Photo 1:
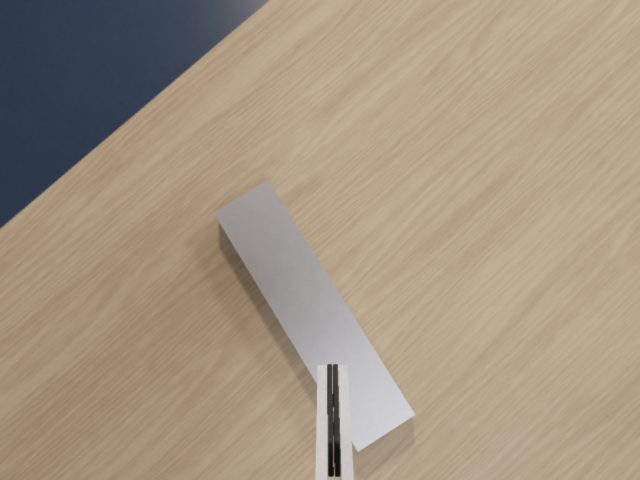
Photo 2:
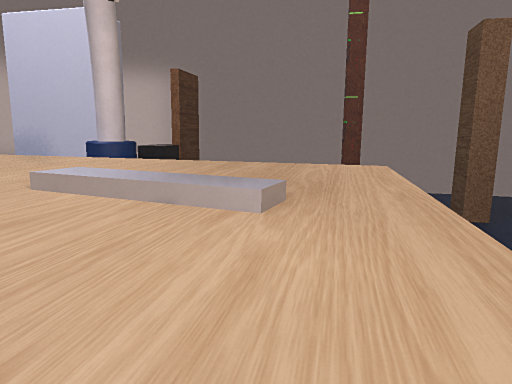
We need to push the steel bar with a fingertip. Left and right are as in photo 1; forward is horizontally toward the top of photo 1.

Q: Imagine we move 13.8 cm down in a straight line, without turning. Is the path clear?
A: No.
